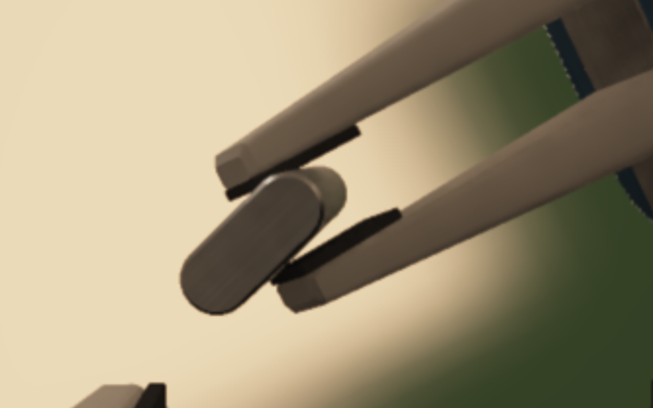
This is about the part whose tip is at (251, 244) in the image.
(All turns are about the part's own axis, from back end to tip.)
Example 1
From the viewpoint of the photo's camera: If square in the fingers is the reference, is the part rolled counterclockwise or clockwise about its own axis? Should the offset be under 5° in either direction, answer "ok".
counterclockwise
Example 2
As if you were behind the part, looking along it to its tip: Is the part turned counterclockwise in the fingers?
no
